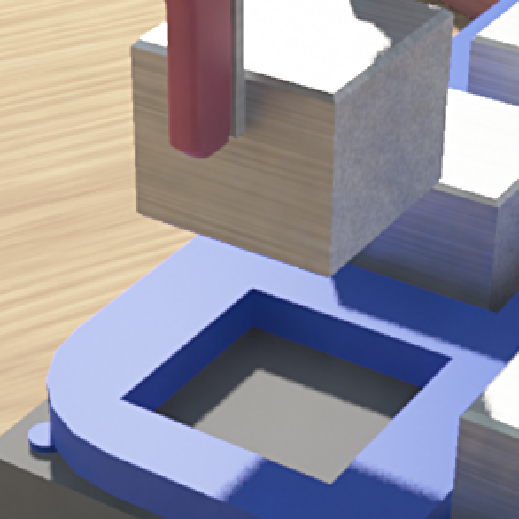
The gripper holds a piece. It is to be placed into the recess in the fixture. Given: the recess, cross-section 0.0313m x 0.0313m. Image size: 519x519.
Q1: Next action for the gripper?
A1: It's lined up and straight, so slide it straight in.

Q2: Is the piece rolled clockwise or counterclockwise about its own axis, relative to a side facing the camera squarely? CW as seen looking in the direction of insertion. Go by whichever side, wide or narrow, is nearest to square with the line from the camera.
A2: clockwise

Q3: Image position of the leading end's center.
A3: (291, 201)

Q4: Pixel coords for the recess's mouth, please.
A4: (288, 378)

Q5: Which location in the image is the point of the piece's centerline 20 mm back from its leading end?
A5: (293, 48)

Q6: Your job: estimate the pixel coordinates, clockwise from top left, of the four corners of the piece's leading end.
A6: (146, 217), (259, 133), (432, 185), (327, 278)

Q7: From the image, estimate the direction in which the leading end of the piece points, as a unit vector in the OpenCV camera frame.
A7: [0.02, 0.82, 0.58]

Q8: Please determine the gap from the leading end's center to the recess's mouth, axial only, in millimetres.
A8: 26.2 mm

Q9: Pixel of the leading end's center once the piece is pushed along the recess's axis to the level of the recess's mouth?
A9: (288, 378)
